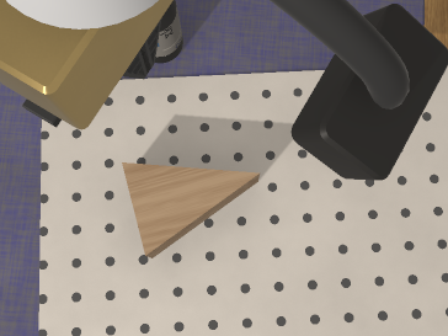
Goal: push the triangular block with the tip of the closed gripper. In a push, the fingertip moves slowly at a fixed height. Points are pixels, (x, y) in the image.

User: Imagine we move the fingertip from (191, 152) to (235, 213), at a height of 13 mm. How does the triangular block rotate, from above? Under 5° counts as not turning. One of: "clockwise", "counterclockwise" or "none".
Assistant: clockwise
